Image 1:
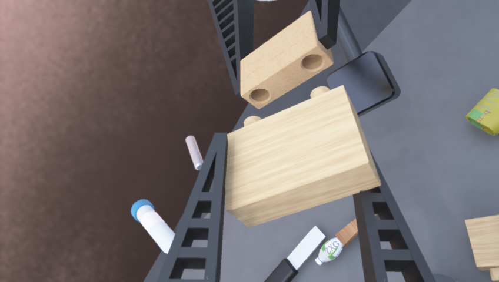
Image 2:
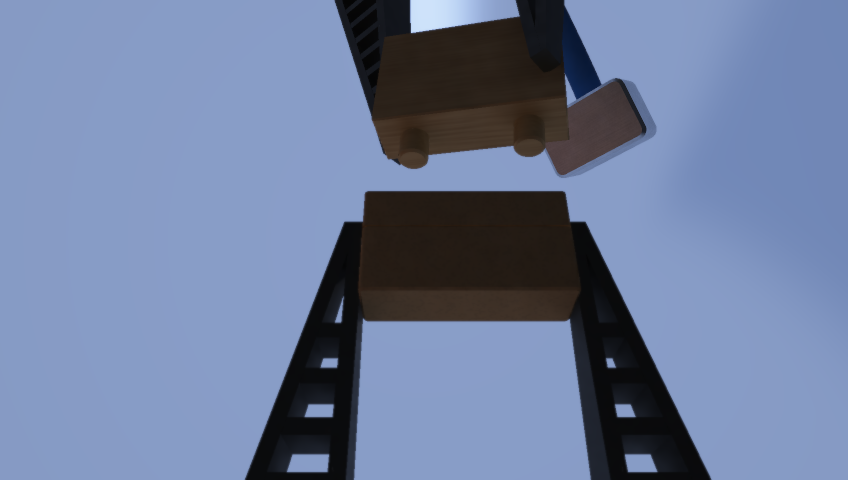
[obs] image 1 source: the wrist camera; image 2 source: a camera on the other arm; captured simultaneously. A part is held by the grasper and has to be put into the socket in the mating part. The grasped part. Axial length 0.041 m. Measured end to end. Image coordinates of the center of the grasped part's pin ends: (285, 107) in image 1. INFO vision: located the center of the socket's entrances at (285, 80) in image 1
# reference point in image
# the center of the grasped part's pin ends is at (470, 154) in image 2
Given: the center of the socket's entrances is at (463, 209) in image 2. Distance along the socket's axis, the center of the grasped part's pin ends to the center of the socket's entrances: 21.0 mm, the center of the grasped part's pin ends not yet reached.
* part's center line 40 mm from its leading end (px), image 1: (301, 196)
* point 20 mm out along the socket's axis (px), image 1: (288, 115)
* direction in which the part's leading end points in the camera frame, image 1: [-0.07, -0.77, 0.63]
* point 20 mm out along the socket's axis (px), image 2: (460, 141)
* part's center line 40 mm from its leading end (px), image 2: (473, 47)
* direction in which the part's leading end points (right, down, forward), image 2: [-0.07, 0.82, -0.57]
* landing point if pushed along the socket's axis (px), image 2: (473, 224)
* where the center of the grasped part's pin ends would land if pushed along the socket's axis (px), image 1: (281, 70)

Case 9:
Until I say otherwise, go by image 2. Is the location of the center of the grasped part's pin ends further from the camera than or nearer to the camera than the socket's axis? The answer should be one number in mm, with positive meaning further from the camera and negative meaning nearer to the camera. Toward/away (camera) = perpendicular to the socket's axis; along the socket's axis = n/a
5.8

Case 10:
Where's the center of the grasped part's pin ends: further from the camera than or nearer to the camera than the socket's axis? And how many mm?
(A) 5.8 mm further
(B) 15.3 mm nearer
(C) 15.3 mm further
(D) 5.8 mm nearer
A

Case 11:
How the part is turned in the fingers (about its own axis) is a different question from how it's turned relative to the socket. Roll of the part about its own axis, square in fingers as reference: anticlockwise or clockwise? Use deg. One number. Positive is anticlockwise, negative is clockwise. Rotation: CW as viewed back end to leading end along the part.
28

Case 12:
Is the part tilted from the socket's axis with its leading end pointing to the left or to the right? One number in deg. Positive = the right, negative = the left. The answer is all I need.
-4

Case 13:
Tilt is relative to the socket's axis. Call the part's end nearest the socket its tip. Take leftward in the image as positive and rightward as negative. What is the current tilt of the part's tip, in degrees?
4°

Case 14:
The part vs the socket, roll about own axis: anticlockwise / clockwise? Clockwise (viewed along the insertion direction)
clockwise

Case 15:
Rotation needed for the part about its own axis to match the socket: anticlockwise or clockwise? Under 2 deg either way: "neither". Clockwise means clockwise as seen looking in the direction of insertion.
anticlockwise
